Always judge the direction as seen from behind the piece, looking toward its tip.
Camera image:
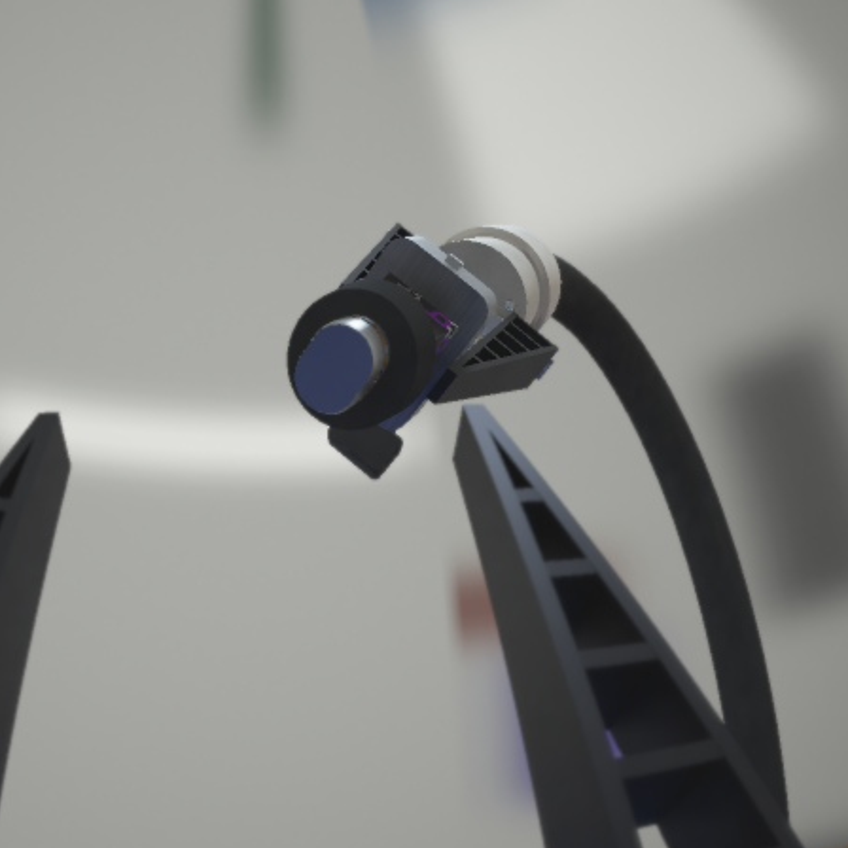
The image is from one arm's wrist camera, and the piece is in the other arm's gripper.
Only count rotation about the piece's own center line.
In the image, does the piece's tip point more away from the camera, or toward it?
toward
